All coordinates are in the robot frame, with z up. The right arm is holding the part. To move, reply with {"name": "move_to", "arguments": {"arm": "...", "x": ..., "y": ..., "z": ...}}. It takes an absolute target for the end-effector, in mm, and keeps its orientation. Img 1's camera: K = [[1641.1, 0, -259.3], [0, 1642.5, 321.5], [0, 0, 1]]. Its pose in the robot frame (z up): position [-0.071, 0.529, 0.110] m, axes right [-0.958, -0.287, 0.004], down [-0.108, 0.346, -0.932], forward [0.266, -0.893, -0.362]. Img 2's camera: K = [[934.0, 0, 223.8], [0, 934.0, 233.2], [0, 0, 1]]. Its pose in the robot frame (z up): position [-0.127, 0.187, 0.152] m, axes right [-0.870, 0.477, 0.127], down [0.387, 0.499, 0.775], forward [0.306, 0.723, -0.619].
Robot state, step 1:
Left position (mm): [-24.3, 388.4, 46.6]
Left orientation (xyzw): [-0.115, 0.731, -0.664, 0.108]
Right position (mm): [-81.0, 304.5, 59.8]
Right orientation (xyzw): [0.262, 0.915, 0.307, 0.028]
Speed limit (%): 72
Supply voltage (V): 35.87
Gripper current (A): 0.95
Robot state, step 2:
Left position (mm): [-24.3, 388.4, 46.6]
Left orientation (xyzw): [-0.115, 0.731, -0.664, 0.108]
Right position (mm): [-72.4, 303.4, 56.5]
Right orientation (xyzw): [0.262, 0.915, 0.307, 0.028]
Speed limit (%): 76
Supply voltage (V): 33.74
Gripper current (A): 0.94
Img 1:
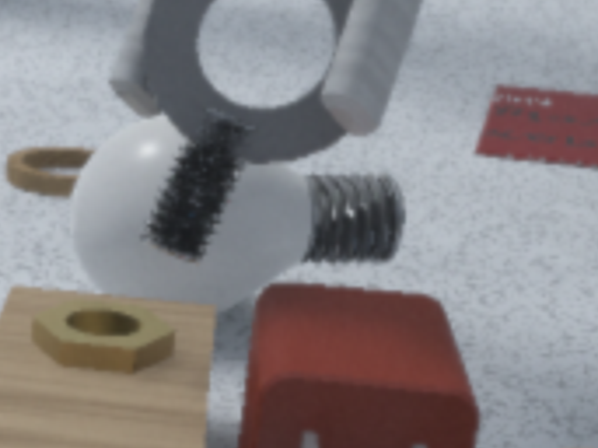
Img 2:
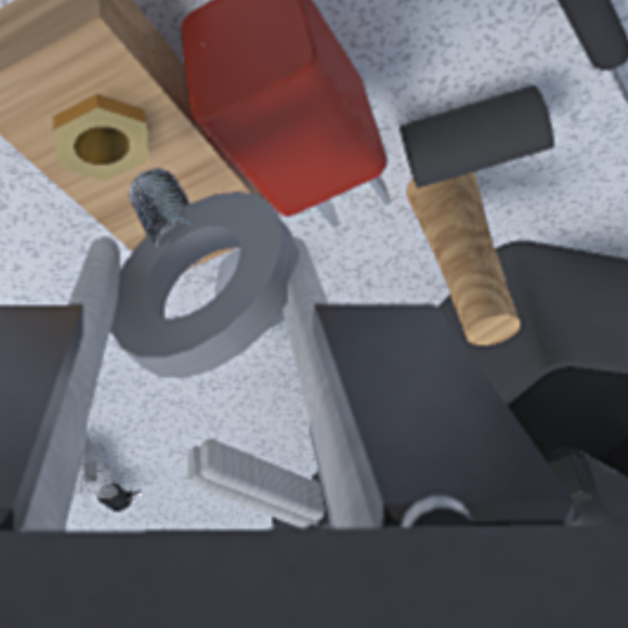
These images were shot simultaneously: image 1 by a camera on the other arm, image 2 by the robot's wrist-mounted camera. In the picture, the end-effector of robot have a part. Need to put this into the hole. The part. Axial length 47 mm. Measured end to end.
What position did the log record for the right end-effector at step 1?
[-81.0, 304.5, 59.8]
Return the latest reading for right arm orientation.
[0.262, 0.915, 0.307, 0.028]
